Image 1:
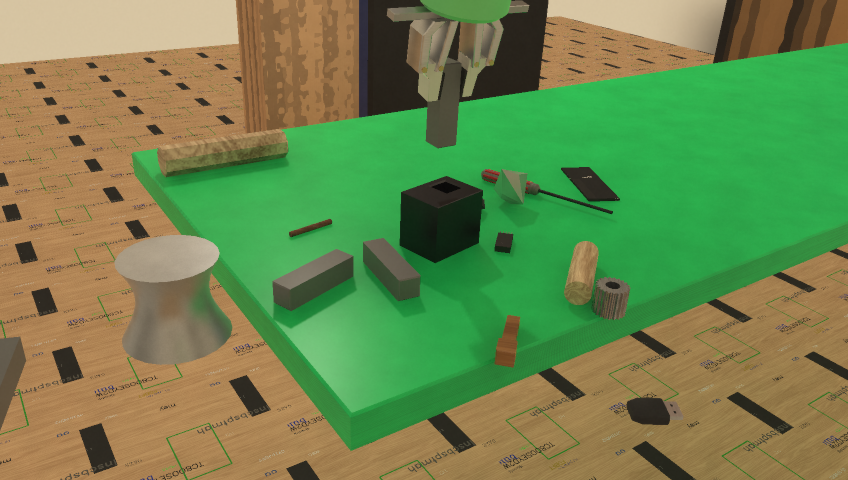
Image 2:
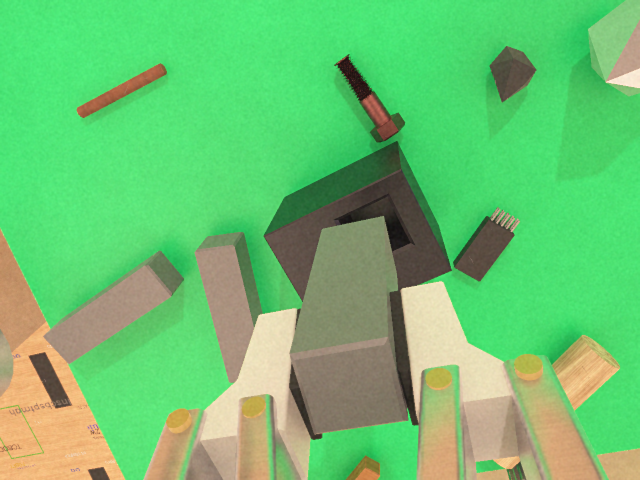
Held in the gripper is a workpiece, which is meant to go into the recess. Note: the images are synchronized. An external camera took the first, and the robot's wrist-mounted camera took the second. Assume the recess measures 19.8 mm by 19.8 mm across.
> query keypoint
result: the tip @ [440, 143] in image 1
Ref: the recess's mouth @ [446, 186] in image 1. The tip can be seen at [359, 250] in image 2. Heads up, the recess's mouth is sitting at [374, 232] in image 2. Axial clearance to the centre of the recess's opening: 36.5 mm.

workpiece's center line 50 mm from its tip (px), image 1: [444, 86]
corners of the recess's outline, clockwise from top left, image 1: [430, 185], [445, 180], [462, 186], [446, 192]
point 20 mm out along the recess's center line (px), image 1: [447, 164]
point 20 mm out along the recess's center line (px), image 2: [374, 253]
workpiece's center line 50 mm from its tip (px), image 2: [353, 334]
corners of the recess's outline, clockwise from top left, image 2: [338, 221], [387, 197], [410, 244], [362, 266]
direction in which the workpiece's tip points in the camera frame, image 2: [0.09, -0.36, 0.93]
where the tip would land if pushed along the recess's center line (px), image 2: [363, 212]
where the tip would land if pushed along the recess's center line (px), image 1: [438, 183]
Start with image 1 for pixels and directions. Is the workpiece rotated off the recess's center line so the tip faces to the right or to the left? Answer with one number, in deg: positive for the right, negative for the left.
-0.3
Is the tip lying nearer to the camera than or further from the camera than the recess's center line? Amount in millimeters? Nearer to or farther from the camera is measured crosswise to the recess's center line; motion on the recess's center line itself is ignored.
further, 6 mm
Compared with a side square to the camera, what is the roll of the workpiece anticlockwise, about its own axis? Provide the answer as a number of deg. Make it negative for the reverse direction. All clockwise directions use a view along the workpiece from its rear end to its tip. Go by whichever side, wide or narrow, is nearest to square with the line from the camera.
34.0
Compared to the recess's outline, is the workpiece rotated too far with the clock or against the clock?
with
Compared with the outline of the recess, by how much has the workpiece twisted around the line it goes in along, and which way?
Clockwise, 14.0°.
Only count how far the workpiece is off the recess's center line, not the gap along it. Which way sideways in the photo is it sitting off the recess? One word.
left
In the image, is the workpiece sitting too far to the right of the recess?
No
